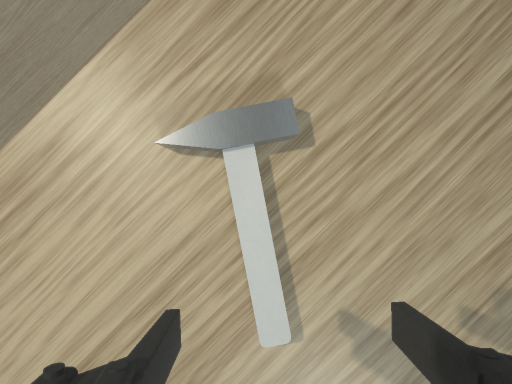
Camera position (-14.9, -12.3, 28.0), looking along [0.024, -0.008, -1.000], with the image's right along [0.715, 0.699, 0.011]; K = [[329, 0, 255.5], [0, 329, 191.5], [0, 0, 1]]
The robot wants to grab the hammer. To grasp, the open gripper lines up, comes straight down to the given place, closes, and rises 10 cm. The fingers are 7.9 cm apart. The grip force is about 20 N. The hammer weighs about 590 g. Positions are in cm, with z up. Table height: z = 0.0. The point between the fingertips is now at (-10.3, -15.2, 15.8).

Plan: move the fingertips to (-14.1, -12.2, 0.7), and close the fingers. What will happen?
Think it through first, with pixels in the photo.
Open fingertips: (212, 191) and (307, 188)
Their height above the table: 0.7 cm
Way in: clear.
The fingers overlap it by 1.4 cm from their tips.
Width at the pads: 3.0 cm
Once gripped, the pads press on it about 15° from head-on.
Weight: about 590 g
Center of mass: (241, 139), 4.1 cm horizontally from the middle of where it's gripped
That's more twist than the pads can resist.
Answer: It swings in the fingers, since they grip too far from its center of mass.
